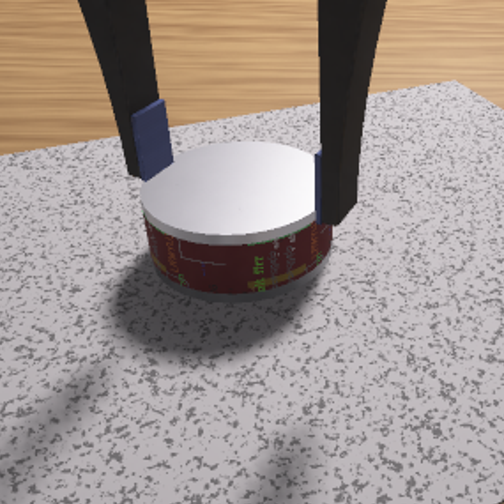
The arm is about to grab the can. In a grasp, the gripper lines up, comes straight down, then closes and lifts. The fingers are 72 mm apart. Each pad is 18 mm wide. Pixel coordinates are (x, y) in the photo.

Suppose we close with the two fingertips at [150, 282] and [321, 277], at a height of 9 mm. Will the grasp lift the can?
No
